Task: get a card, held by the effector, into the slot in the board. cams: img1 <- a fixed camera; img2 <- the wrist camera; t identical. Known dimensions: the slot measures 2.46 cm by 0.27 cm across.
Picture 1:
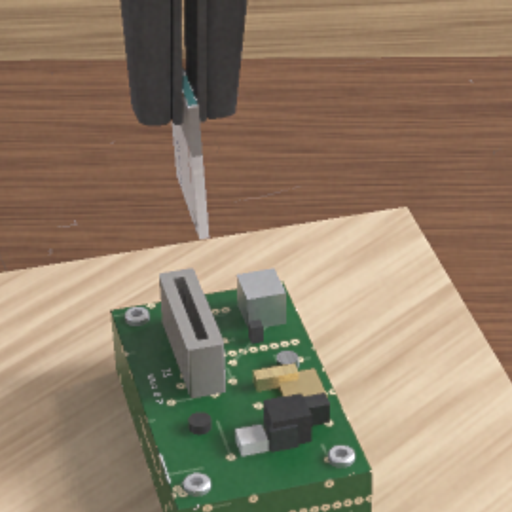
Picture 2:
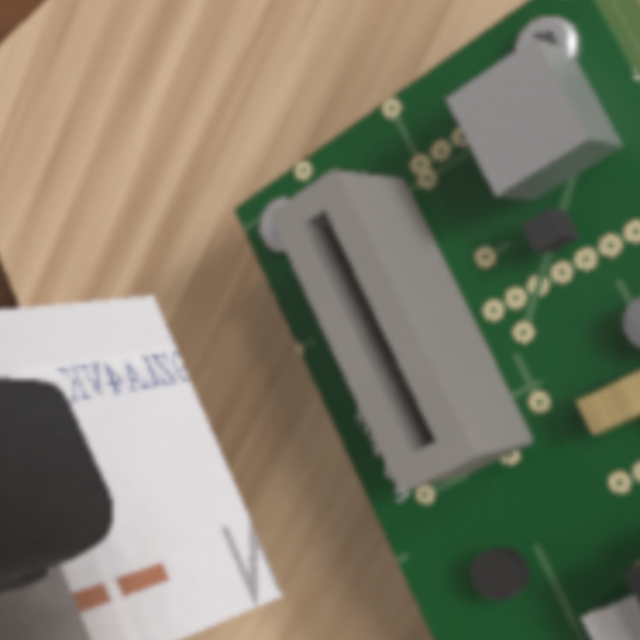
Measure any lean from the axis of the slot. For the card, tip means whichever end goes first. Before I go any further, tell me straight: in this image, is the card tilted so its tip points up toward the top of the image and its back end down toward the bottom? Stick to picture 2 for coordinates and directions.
Yes

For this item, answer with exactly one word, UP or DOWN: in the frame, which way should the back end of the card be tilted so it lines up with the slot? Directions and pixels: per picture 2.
UP

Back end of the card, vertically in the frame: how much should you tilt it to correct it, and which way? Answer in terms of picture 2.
2°, up

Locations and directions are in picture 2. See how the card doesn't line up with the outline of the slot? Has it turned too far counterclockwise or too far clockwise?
clockwise

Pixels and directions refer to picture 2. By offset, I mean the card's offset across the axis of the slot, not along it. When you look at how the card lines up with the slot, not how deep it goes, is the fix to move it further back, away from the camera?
Yes

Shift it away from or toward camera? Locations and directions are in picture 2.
Away

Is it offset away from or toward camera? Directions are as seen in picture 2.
Toward

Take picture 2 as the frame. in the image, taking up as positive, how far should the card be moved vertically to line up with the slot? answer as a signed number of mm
+8.2 mm

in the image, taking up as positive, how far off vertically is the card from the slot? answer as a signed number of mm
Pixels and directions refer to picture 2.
-8.2 mm

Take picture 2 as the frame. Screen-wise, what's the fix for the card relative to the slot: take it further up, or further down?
Take it further up on the screen.

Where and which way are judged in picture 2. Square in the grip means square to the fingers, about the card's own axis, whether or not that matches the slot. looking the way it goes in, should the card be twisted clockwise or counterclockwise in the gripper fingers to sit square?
counterclockwise

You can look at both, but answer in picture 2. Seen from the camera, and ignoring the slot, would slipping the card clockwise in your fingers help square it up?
No

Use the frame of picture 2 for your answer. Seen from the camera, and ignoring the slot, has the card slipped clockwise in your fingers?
Yes
